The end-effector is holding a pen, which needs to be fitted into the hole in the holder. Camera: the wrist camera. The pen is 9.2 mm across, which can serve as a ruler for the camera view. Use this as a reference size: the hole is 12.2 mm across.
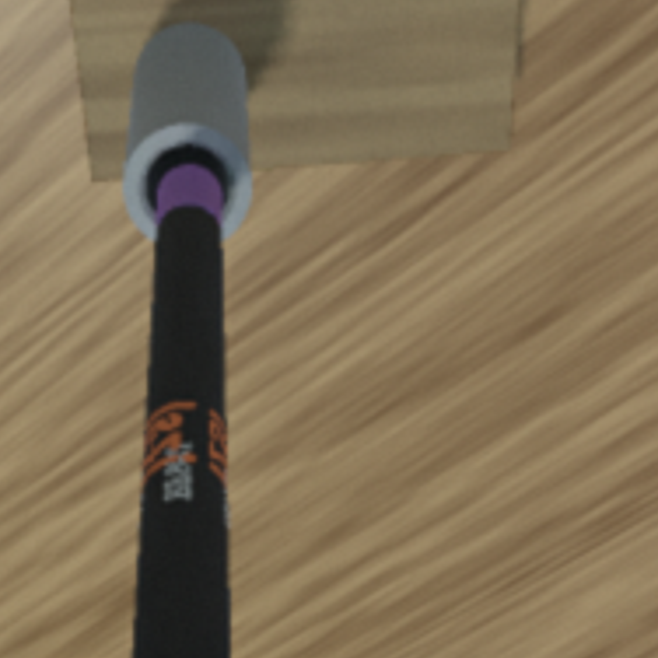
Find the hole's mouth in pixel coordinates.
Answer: x=187, y=189

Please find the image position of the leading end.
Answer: x=189, y=194

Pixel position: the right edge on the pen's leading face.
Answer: x=214, y=194

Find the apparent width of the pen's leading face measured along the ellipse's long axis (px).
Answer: 50 px

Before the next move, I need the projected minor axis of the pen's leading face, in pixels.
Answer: 49 px

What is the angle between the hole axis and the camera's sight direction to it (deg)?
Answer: 22 degrees

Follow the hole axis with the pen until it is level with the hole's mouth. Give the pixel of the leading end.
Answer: x=189, y=193

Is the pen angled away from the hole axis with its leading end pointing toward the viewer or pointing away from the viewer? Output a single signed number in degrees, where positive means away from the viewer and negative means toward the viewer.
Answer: 0
